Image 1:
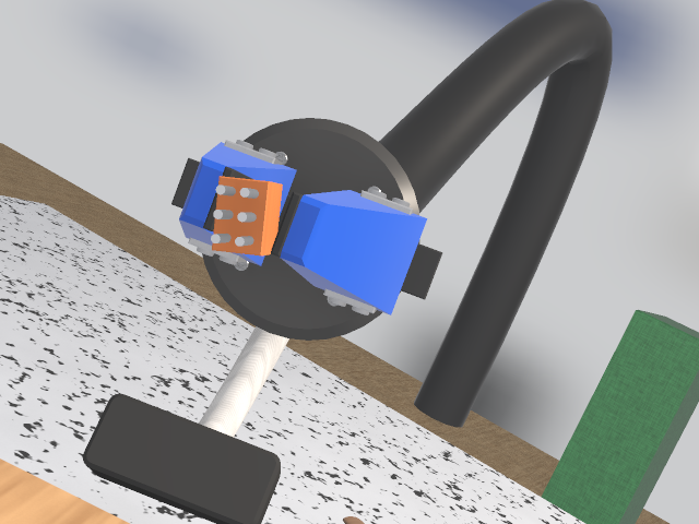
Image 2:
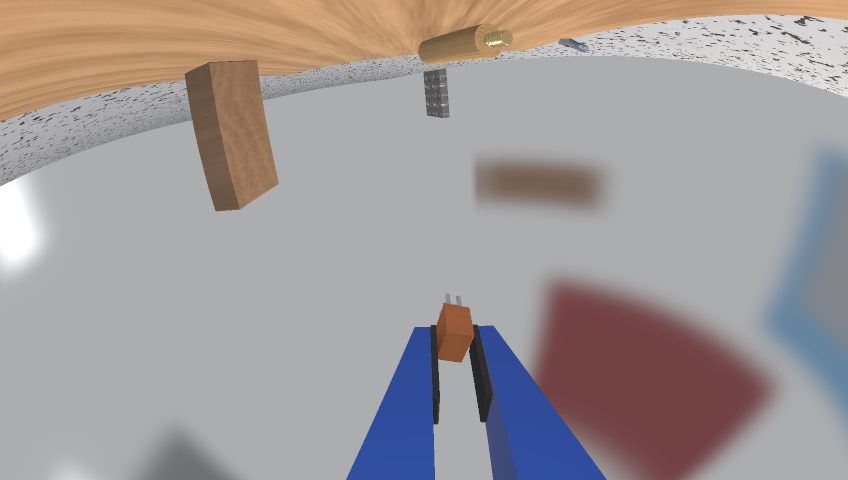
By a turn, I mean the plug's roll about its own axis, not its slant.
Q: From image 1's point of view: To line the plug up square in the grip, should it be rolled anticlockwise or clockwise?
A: Clockwise

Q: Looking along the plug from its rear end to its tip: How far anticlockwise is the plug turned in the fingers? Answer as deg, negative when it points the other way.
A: -14.0
